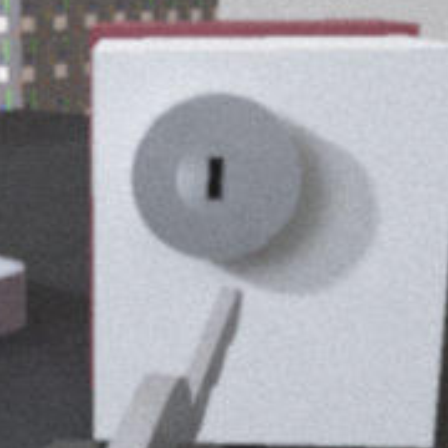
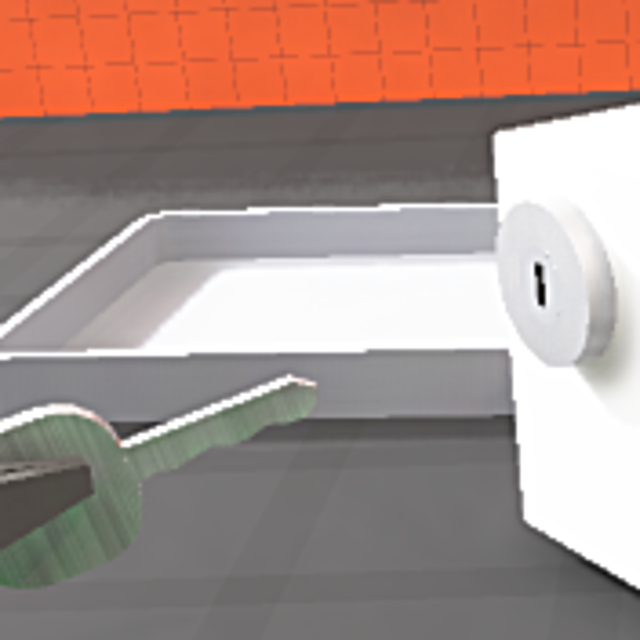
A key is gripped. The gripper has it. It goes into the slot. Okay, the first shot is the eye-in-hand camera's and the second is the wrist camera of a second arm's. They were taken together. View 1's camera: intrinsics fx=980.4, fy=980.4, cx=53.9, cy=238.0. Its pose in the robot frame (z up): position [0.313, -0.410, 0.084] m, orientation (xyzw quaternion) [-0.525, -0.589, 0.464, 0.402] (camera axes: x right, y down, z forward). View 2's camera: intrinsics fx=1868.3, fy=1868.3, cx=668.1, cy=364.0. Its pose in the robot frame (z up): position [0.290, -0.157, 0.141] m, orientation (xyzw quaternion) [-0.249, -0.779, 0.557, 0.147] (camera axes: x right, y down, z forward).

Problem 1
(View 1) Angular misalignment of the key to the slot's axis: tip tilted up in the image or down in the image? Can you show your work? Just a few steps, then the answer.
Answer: Tip at (234, 297)
20 mm back along its center line: (197, 391)
If it were straight, that would be at (252, 355)
The difference has a component of 41.8 px down in the image
At about 8.79 px/mm, that's 41.8 / 8.79 = 4.8 mm
Its rear end leans asin(4.8 / 20) = 14° that way, so its tip points up in the image
Answer: up
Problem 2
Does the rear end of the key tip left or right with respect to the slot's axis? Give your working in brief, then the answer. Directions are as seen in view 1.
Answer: Tip at (234, 297)
20 mm back along its center line: (197, 391)
If it were straight, that would be at (252, 355)
The difference has a component of 51.5 px left
At about 9.5 px/mm, that's 51.5 / 9.5 = 5.4 mm
Its rear end leans asin(5.4 / 20) = 16° that way, so its tip points right
Answer: left
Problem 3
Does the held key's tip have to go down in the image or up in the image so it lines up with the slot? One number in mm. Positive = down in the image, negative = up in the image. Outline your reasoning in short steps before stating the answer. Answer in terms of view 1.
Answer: Tip at (234, 297), slot at (215, 178)
Gap along the axis ≈ 39.3 mm
Pushed straight in, it lands at (212, 224)
Its miss has a component of 45.6 px down in the image
Scale that way ≈ 6.03 px/mm
Offset = 45.6 / 6.03 = 7.6 mm
Answer: -7.6
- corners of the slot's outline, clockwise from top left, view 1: (207, 157), (223, 157), (222, 200), (206, 200)
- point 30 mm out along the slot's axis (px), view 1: (232, 221)
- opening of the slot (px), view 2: (540, 285)
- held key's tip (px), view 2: (317, 390)
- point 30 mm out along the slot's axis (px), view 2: (369, 328)
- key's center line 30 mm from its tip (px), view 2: (120, 468)
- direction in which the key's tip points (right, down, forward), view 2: [0.90, -0.37, 0.21]
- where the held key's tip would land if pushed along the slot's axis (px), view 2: (542, 330)
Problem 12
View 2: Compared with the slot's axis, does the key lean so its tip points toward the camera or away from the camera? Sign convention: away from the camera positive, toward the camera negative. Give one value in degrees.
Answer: -20
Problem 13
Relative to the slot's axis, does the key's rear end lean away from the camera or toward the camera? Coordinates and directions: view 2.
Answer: away
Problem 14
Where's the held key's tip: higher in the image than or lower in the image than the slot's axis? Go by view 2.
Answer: lower
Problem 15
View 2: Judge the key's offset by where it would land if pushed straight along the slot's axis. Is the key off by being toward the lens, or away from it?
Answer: Away from the lens, 3.0 mm.
